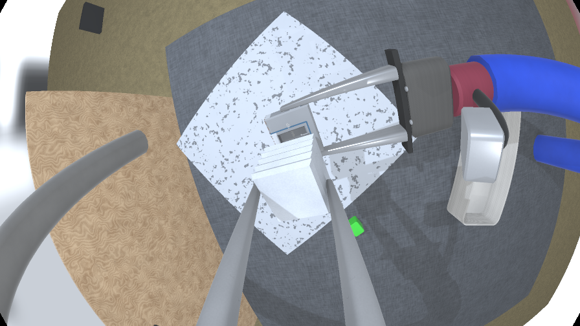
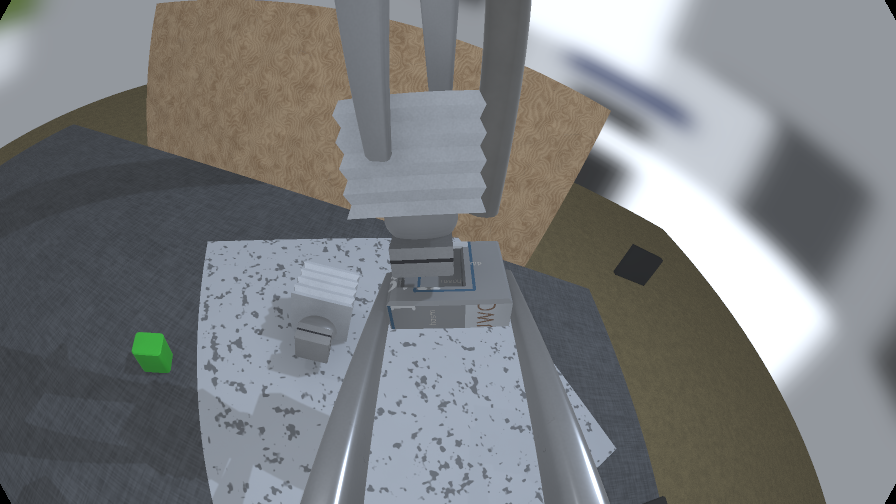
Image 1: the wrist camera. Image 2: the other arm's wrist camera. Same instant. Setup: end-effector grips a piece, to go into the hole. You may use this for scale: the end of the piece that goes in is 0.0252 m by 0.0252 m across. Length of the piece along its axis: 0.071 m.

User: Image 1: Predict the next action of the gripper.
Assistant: Swing the piece's rear end 7 degrees to the right and 3 degrees nearer to the camera, pivoting on its tip. Shift the piece 6 mm to the left and 1 mm nearer to the camera. Then slide it straight in.
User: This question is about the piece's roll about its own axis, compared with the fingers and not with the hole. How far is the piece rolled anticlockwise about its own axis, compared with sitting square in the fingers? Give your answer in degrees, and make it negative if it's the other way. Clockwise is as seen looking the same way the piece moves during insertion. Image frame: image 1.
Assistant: 22
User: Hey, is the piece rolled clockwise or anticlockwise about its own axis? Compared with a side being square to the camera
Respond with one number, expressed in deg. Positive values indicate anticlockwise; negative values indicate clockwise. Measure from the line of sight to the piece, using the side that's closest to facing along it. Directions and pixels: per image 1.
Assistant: 29
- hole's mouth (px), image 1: (295, 143)
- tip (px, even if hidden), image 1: (301, 147)
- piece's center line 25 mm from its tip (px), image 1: (299, 161)
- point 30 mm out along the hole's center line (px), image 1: (295, 158)
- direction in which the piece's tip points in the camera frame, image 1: [0.14, -0.55, 0.82]
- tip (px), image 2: (424, 261)
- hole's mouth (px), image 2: (432, 265)
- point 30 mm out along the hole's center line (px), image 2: (428, 208)
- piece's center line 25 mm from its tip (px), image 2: (420, 208)
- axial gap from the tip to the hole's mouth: 6 mm
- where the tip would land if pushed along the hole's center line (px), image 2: (425, 272)
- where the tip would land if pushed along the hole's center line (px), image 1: (301, 144)
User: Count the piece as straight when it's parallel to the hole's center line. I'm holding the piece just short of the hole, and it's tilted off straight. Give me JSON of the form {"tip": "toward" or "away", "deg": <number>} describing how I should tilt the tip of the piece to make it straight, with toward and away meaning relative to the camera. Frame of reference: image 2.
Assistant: {"tip": "away", "deg": 7}
